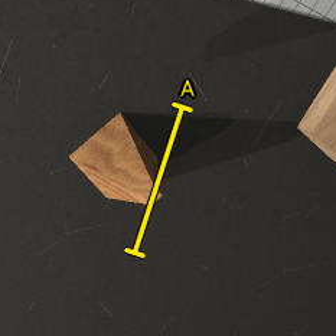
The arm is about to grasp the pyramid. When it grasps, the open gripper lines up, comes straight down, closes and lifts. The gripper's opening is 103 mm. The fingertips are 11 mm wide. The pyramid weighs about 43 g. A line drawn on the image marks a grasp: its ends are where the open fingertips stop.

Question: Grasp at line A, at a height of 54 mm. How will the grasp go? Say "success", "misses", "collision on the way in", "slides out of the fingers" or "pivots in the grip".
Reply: slides out of the fingers
